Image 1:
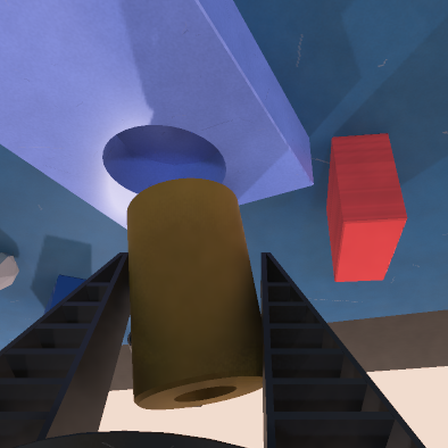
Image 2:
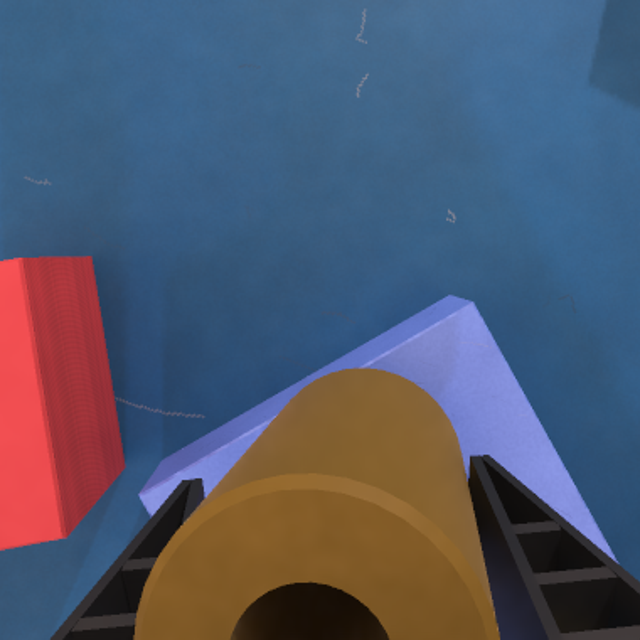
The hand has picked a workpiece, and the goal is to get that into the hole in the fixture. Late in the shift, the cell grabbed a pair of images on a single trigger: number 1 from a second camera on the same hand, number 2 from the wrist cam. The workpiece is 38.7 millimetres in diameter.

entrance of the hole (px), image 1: (165, 167)
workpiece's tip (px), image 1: (183, 211)
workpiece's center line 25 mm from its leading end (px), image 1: (191, 276)
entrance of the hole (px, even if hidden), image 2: (386, 526)
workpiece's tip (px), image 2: (363, 466)
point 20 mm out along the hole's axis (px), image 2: (400, 575)
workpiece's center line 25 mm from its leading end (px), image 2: (349, 520)
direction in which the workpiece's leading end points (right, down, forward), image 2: [0.11, 0.02, 0.99]
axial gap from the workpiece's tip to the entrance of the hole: 8 mm
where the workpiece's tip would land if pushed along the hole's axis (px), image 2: (360, 454)
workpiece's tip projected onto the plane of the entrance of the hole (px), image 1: (185, 193)
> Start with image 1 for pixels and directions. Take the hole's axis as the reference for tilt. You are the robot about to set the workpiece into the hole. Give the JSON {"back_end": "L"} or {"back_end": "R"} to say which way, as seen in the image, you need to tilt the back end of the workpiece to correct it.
{"back_end": "L"}
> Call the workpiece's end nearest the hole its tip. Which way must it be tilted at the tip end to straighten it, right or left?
right
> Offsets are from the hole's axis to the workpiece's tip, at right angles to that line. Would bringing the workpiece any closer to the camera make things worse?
No
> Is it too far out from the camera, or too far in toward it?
Too far out from the camera, 14 mm.
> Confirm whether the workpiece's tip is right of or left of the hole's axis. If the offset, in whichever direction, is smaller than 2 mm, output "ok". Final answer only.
right
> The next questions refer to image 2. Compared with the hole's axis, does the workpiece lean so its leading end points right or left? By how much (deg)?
10.0 deg right
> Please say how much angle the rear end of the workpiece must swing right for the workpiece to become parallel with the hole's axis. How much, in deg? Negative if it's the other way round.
10.0
